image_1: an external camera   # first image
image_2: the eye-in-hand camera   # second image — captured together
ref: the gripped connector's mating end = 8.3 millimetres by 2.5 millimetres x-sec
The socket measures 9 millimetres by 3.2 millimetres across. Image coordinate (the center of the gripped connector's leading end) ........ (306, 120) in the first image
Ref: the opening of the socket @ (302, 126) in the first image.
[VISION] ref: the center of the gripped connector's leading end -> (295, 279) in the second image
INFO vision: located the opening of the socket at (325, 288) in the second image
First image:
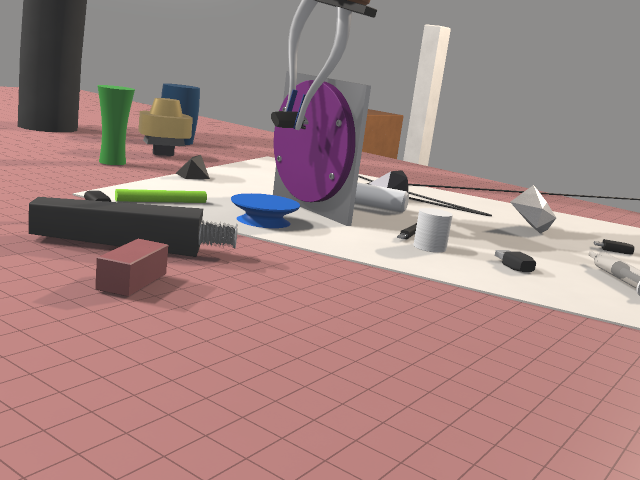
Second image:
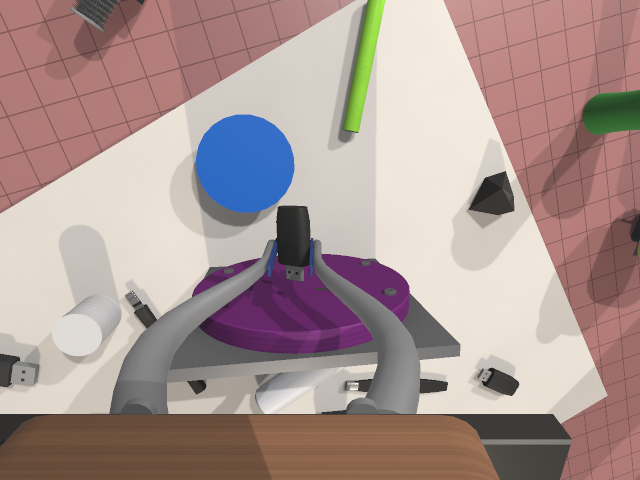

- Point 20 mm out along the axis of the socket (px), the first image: (282, 126)
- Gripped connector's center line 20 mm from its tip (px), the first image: (285, 119)
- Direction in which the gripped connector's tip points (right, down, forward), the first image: [0.78, -0.08, 0.62]
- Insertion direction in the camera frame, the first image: [0.78, -0.06, 0.62]
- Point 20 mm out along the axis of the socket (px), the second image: (324, 244)
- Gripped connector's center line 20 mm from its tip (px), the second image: (293, 232)
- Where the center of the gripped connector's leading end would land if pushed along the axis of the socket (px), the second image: (295, 296)
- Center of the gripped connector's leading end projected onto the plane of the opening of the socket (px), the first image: (313, 120)
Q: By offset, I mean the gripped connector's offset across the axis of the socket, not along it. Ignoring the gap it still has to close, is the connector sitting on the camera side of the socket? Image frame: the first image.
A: Yes
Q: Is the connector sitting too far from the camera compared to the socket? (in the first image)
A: No
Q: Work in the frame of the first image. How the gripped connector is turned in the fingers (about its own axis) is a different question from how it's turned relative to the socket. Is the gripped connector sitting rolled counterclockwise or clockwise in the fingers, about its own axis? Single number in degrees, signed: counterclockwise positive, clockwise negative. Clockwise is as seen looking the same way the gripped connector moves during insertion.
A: -29.5
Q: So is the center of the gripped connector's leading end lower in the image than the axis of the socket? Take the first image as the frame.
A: No
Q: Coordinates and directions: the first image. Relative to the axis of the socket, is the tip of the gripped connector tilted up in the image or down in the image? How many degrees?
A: Up, 1.2°
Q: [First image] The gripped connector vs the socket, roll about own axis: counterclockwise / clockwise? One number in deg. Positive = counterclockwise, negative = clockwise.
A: -37.1
